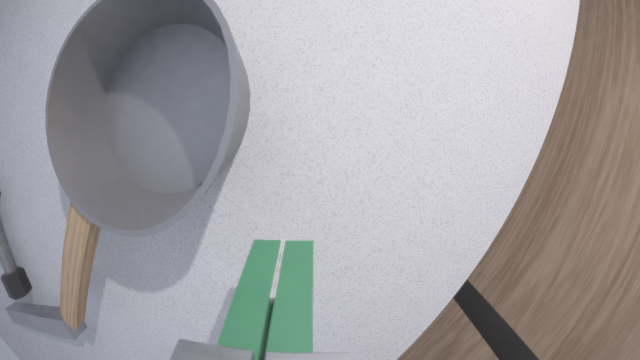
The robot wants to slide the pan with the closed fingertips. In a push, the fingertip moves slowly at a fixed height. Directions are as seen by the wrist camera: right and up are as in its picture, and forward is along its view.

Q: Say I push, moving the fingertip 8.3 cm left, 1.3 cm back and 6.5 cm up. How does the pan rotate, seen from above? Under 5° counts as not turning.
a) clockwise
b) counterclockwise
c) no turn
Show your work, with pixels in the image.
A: The push goes from (284, 255) to (133, 131).
In the image, it goes mostly left.
The center of mass is at (140, 120). Projected to the push's height, it's at (121, 120).
The push's line passes through the center of mass.
Pushing left, through the center of mass, slides it with almost no turn.
Answer: c
